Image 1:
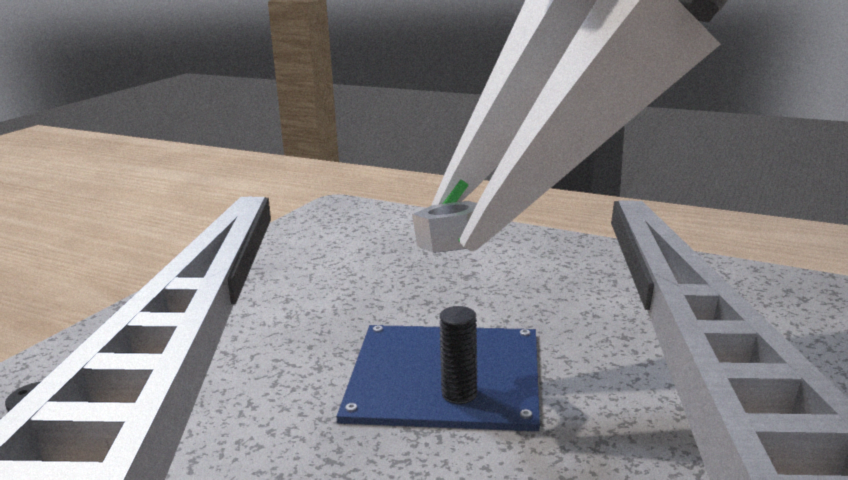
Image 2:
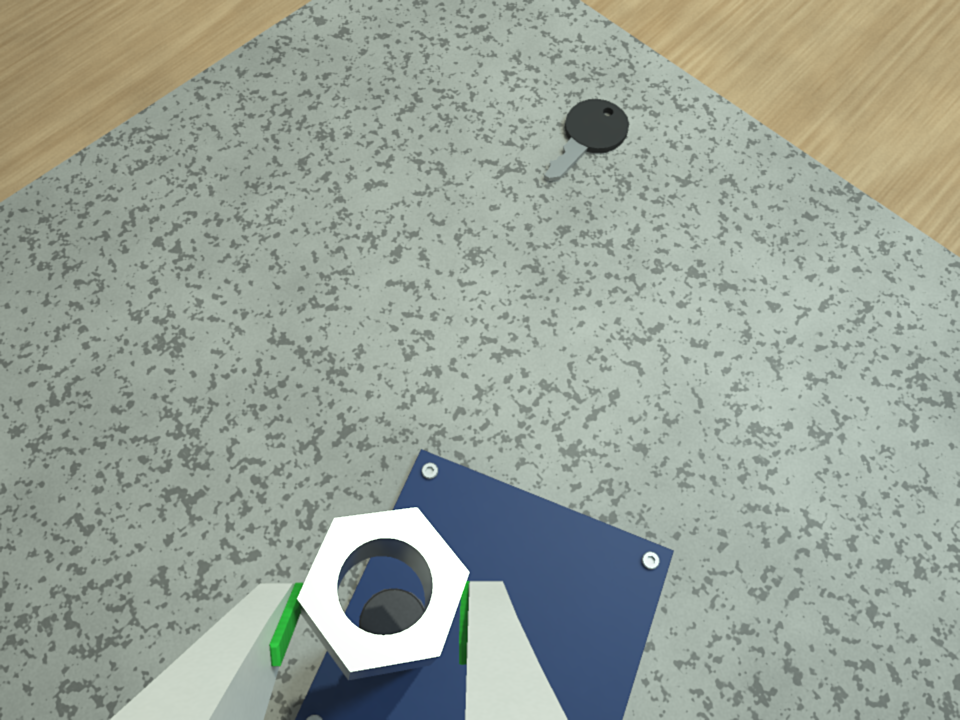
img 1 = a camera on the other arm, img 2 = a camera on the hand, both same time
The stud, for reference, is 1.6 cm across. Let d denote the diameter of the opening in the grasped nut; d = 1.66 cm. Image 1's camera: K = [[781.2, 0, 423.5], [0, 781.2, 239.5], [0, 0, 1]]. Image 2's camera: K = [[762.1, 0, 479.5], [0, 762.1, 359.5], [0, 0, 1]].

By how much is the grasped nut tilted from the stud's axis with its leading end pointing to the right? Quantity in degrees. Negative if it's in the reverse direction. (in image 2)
-10
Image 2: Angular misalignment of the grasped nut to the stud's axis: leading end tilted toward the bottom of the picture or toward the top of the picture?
down
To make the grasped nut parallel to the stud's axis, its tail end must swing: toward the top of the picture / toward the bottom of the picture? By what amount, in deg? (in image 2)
down, 4°
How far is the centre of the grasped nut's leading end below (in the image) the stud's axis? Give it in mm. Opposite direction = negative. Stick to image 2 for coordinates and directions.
-0.9
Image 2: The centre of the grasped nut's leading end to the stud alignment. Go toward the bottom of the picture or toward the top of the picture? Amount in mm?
down, 0.9 mm
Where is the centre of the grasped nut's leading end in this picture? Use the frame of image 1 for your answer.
[453, 242]
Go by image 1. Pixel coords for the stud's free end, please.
[457, 313]
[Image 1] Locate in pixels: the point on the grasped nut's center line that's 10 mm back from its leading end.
[450, 218]
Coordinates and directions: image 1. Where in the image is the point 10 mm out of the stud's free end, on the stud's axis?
[457, 292]
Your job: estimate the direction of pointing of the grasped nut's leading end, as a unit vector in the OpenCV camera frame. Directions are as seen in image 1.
[0.14, 0.96, 0.24]
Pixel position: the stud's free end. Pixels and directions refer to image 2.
[392, 623]
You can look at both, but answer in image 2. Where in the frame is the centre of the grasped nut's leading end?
[380, 600]
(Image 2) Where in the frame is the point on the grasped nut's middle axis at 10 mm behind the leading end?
[384, 589]
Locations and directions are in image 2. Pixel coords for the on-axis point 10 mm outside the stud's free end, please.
[387, 618]
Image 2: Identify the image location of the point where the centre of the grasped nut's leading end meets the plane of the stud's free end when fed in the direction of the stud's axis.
[397, 619]
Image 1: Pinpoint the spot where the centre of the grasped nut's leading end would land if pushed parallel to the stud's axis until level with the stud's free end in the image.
[454, 313]
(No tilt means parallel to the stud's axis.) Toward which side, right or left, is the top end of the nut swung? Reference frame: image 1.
left
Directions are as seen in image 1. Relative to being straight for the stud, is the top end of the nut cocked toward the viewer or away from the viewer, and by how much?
Away from the viewer, 8°
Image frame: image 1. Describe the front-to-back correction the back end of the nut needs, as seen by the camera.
Leaning toward the camera
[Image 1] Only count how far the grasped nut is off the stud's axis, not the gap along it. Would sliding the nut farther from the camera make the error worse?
Yes
